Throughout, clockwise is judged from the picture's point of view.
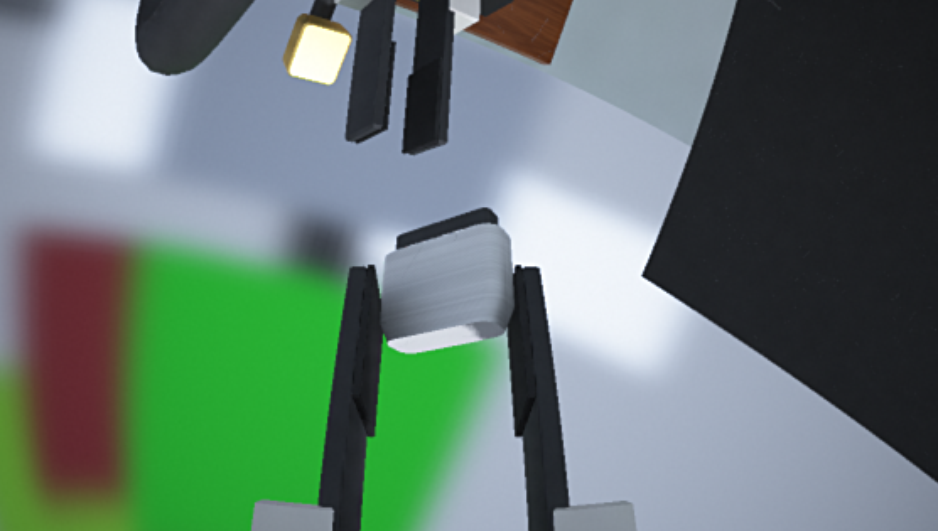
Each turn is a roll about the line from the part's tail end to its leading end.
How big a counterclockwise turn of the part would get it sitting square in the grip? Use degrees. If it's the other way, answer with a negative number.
-30.2
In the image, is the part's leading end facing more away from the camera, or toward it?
Away
